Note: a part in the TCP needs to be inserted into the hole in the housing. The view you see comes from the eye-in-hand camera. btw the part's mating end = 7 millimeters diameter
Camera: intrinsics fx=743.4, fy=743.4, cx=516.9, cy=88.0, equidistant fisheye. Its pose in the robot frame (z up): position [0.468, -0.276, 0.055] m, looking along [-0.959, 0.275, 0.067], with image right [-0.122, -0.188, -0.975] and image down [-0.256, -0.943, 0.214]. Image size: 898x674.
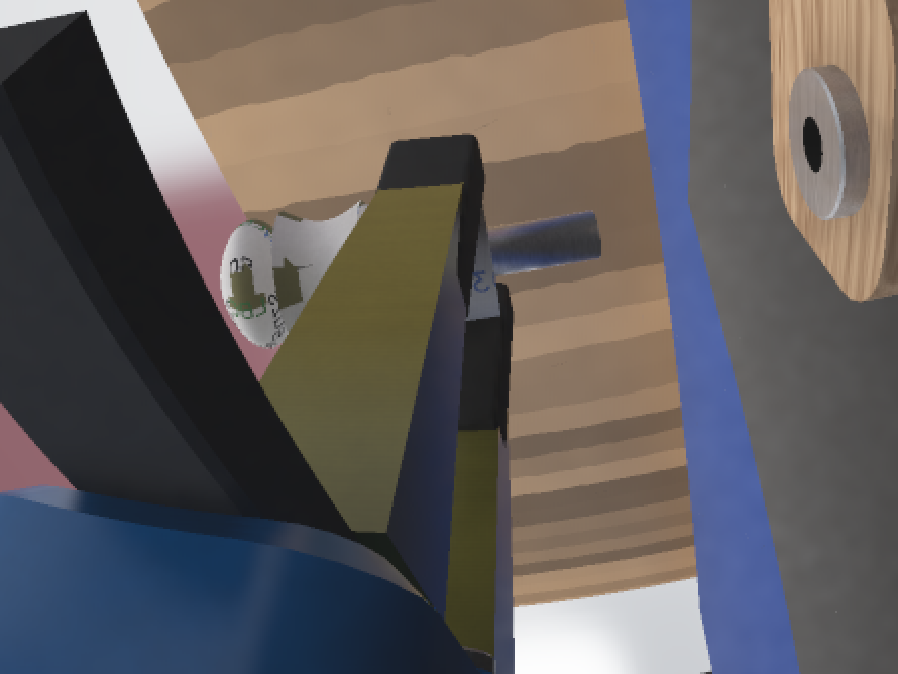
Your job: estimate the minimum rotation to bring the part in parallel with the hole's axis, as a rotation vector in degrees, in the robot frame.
[-4, -6, 1]

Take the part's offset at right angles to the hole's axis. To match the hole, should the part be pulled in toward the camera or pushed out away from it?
Pulled in

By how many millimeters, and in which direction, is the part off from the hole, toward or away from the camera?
12 mm away from the camera

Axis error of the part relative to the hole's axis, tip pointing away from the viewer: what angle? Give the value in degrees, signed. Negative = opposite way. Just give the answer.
7

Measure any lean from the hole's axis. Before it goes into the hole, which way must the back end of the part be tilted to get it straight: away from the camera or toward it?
The back end must be tilted 7° away from the camera.

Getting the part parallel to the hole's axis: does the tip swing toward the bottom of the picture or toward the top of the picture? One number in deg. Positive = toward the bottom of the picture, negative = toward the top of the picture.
3

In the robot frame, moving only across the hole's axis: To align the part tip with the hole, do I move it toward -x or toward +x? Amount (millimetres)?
+x, 12 mm

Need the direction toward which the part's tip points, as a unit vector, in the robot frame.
[-0.16, -0.02, -0.99]

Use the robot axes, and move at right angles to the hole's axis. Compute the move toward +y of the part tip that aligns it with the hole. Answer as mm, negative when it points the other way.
7

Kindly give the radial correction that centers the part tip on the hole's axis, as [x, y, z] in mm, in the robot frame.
[12.4, 6.8, -1.2]

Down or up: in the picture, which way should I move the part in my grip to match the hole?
up
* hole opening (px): (812, 144)
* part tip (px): (596, 234)
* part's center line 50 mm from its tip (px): (252, 284)
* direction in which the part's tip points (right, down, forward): [0.99, -0.15, 0.08]
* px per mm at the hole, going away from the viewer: 2.5
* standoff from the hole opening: 30 mm
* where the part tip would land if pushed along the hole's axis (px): (794, 206)
